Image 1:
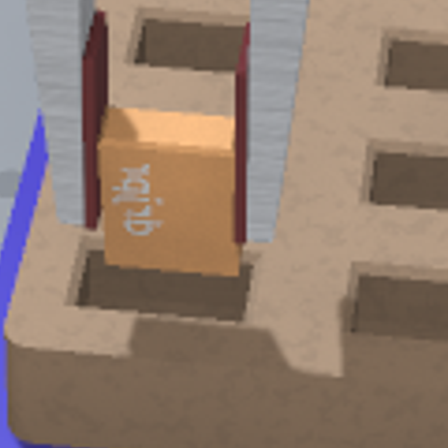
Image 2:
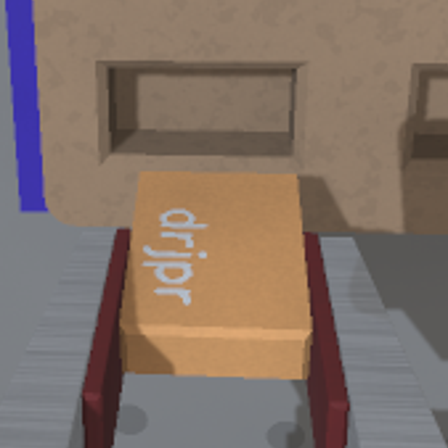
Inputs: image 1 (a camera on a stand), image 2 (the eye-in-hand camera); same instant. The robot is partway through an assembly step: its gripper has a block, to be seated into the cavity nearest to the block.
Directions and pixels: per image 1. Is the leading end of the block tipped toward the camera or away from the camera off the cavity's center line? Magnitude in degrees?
away, 10°
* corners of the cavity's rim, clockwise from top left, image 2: (106, 70), (297, 72), (293, 161), (108, 158)
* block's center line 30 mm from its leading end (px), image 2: (215, 329)
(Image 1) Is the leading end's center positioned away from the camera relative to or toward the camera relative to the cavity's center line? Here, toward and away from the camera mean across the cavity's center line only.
toward
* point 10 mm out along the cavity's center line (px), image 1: (165, 237)
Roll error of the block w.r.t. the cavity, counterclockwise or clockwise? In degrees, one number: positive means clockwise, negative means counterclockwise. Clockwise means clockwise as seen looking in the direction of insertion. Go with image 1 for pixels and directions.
0
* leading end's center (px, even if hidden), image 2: (217, 191)
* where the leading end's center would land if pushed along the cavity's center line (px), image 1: (175, 308)
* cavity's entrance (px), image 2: (200, 116)
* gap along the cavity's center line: 12.9 mm
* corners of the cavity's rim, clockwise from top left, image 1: (88, 242), (253, 257), (243, 316), (74, 300)
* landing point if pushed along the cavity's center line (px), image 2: (218, 157)
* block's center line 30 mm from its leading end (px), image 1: (170, 146)
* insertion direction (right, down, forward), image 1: [-0.01, 0.85, 0.53]
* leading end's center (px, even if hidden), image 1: (175, 254)
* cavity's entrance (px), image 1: (165, 278)
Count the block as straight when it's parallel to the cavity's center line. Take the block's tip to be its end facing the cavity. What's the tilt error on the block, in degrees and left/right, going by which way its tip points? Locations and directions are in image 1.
2° right
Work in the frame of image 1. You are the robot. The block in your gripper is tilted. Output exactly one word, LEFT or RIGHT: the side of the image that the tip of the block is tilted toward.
RIGHT
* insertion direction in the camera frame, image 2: [0.08, -0.38, 0.92]
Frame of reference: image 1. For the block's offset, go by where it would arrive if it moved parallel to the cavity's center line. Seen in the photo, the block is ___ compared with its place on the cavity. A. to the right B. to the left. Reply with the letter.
A
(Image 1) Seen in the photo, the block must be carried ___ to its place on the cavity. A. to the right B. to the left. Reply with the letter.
B
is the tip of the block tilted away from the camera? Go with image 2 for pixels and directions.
no
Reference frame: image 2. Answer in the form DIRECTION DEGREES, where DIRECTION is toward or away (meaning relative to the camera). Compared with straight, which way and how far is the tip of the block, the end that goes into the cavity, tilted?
toward 11
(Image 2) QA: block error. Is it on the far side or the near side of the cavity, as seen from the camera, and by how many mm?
Far side, 7.4 mm
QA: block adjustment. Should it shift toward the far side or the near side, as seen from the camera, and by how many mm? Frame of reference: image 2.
Near side, 7.4 mm
